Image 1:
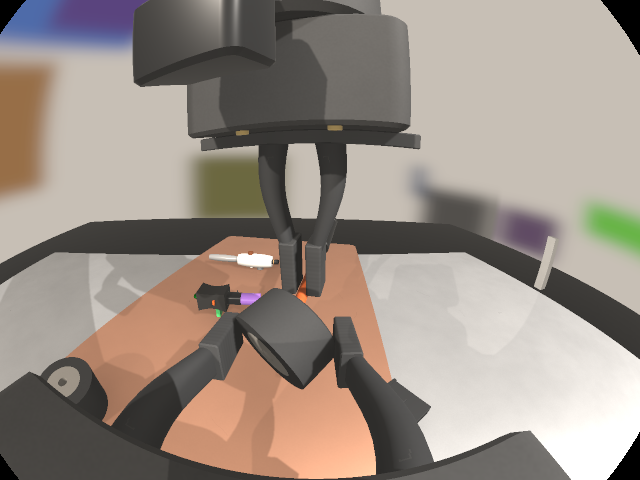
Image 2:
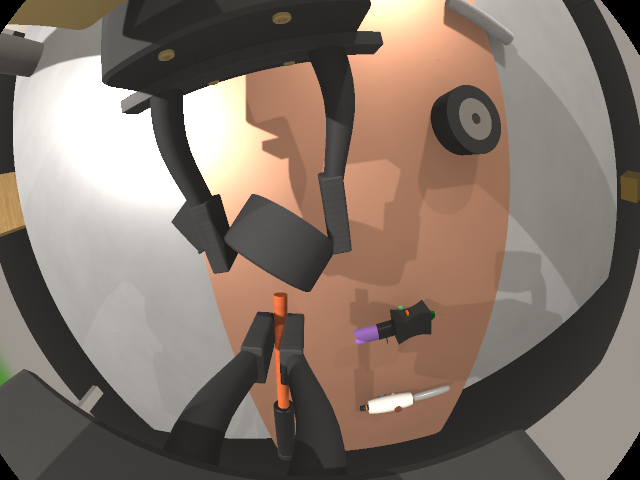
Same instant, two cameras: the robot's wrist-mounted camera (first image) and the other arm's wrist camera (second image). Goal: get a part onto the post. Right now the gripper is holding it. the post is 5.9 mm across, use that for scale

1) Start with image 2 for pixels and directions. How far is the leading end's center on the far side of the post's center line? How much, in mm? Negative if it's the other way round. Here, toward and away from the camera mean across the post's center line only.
-2
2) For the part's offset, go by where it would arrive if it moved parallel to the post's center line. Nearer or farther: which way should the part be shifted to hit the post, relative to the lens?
Farther
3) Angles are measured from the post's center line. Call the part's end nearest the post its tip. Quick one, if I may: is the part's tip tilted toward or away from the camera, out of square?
Toward
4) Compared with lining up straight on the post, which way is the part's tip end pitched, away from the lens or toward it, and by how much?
Toward the lens, 7°
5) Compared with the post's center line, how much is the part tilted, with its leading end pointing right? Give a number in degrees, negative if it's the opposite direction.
-31
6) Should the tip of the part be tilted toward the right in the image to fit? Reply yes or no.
yes
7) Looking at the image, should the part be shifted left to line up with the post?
No
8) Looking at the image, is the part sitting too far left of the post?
Yes
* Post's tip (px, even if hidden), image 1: (297, 307)
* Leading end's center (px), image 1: (301, 324)
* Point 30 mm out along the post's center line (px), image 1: (277, 355)
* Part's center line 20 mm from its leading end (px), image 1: (268, 354)
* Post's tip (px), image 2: (280, 294)
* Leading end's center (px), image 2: (266, 265)
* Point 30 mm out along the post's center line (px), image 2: (281, 222)
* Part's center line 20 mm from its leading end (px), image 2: (292, 223)
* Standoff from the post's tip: 13 mm
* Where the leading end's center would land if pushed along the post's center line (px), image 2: (266, 295)
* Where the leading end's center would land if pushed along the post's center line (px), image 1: (307, 305)
